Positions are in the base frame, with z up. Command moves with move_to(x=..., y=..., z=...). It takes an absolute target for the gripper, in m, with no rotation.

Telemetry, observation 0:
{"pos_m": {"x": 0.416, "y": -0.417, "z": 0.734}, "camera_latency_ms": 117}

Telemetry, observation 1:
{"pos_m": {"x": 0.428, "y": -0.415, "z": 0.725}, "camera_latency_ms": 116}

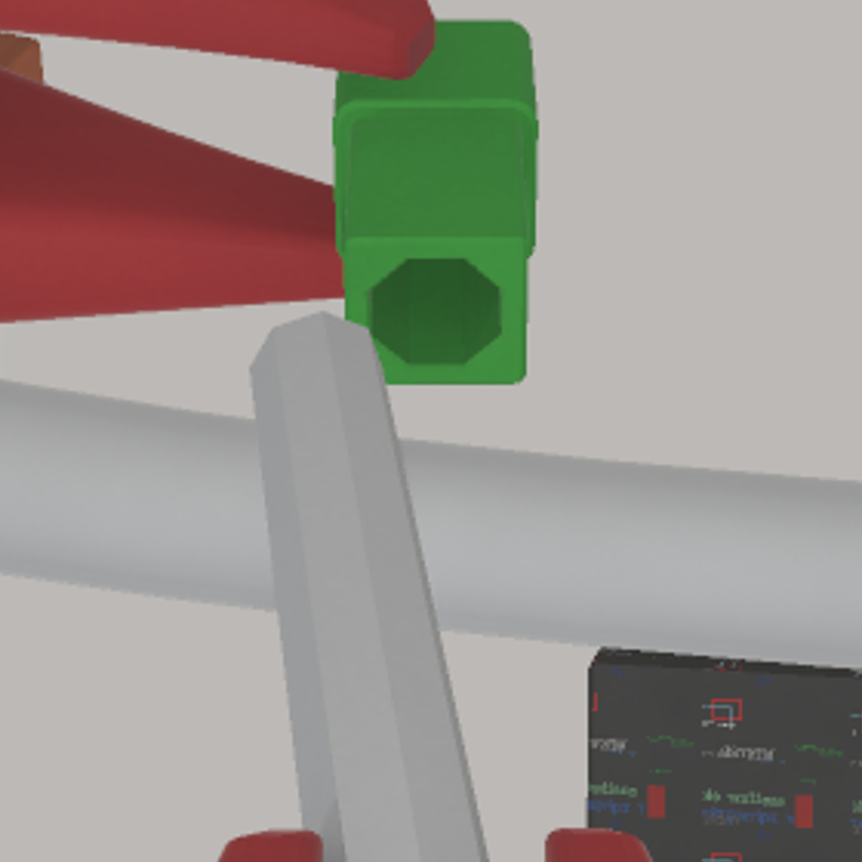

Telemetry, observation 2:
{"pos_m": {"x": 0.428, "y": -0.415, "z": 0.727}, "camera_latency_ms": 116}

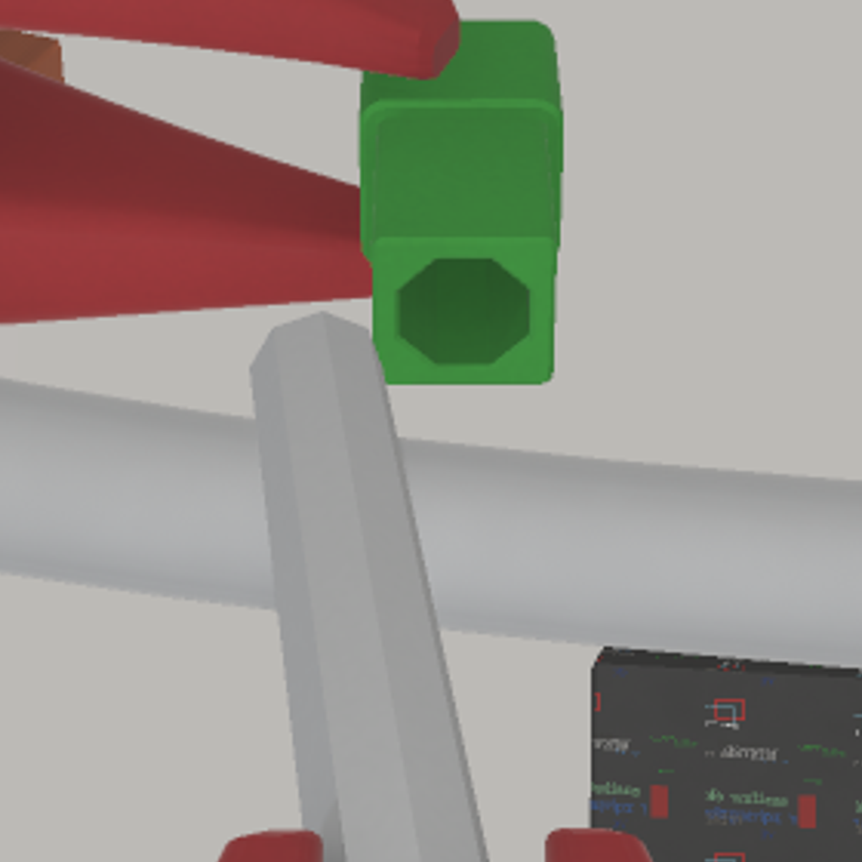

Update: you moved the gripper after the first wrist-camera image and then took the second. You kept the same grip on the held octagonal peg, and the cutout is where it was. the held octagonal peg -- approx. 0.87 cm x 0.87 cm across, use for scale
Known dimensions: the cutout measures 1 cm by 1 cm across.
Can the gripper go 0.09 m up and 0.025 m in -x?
move_to(x=0.403, y=-0.415, z=0.817)
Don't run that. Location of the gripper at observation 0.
{"x": 0.416, "y": -0.417, "z": 0.734}
